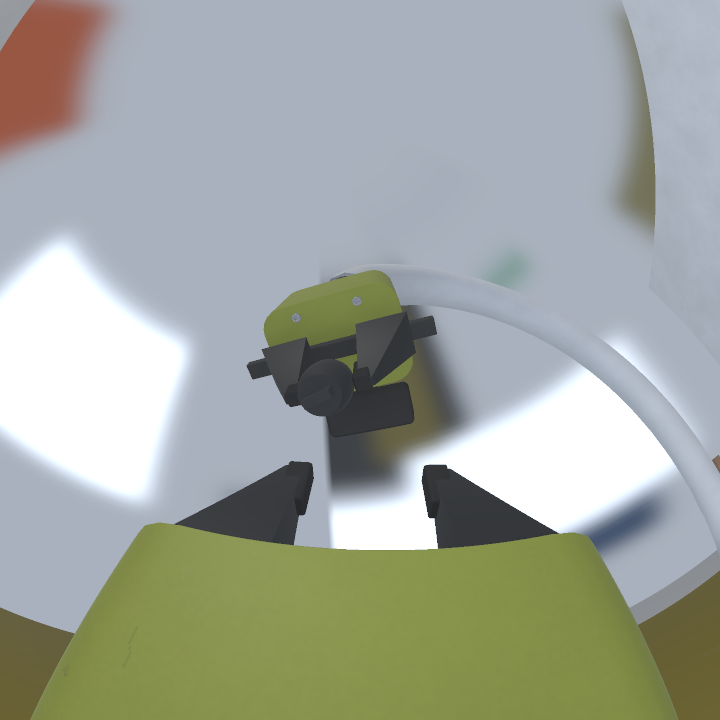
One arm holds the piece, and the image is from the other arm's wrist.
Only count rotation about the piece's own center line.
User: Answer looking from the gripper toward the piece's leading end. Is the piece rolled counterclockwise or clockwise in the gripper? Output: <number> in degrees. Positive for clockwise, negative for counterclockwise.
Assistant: +12.4
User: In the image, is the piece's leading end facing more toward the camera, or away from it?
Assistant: toward
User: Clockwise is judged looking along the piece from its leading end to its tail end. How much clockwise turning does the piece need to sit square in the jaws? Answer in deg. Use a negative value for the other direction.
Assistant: +12.4
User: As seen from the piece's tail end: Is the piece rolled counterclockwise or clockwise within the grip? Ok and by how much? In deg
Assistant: clockwise, 12.4 degrees
